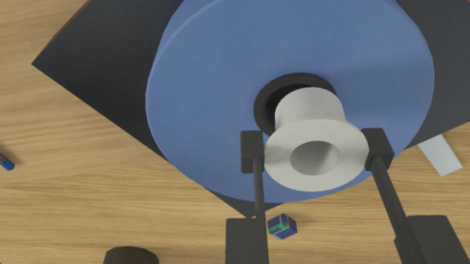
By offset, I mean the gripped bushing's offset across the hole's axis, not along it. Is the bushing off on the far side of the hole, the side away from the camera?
No

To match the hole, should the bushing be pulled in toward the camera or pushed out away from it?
Pushed out

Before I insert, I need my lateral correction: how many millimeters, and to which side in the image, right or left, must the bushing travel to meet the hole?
6.2 mm, left

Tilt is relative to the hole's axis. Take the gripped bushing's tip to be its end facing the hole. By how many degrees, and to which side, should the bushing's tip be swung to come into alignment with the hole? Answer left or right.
3 degrees, left

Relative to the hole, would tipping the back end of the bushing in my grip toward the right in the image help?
Yes

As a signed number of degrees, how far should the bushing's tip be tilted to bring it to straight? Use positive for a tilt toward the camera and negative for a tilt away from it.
+2°

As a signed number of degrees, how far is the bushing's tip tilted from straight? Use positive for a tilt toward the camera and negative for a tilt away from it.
-2°
